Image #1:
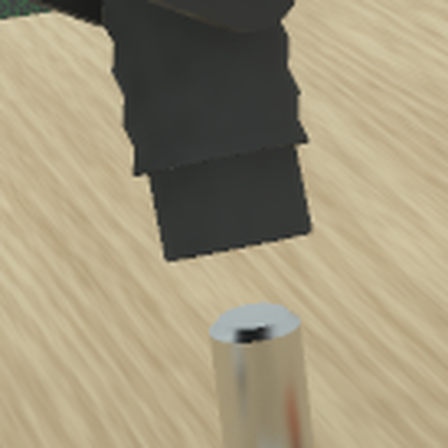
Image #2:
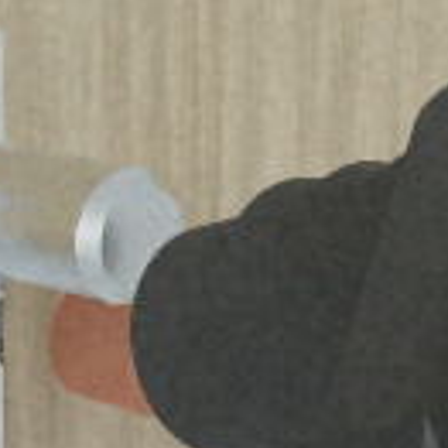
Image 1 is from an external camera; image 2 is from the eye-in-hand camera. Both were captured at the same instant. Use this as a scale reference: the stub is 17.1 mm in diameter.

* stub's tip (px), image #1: (253, 315)
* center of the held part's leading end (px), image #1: (239, 247)
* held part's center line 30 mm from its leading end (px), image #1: (207, 84)
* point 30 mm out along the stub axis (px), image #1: (236, 162)
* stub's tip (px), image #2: (143, 239)
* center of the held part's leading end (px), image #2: (222, 340)
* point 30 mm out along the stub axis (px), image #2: (331, 280)
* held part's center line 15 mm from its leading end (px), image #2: (317, 324)
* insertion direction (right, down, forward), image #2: [-0.84, -0.16, 0.51]
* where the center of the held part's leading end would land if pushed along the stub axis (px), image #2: (121, 314)
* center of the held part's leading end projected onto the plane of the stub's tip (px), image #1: (249, 334)

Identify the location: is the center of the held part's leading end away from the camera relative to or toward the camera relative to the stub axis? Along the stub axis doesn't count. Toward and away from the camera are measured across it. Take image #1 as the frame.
toward

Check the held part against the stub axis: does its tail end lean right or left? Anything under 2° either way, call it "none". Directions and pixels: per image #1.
left

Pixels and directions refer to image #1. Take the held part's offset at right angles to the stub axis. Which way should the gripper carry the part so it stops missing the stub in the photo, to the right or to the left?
It should carry it to the right.

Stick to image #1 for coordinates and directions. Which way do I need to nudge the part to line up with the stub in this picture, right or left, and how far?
Right, 1.1 mm

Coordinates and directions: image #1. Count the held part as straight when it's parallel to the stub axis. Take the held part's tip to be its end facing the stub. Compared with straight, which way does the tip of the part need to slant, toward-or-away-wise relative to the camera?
Away from the camera

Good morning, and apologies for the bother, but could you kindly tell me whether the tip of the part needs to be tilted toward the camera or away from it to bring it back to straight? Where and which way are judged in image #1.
Away
